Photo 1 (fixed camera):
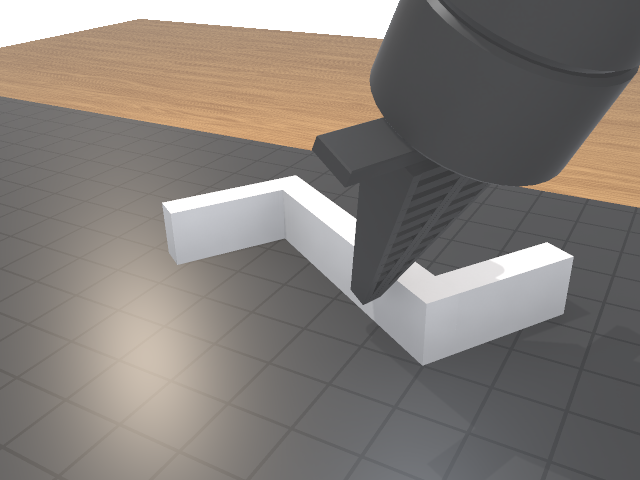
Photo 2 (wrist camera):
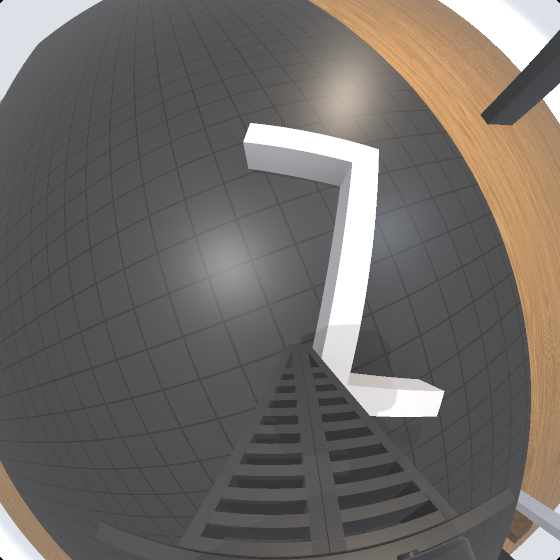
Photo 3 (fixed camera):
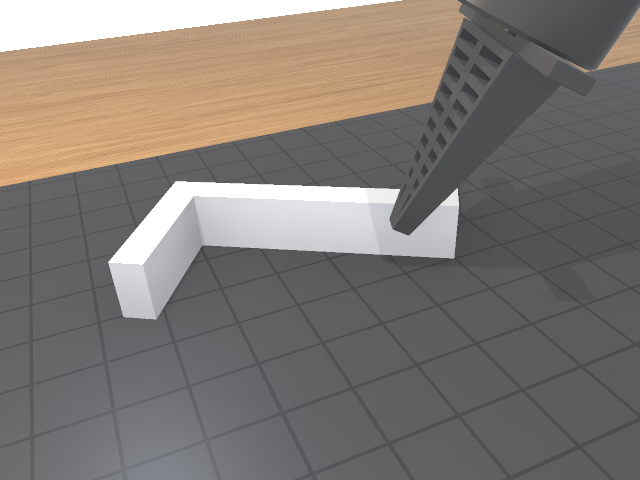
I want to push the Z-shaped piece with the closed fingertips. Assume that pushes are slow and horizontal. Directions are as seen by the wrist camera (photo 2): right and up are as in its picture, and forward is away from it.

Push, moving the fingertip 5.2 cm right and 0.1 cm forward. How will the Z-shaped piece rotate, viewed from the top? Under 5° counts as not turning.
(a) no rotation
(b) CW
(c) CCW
c
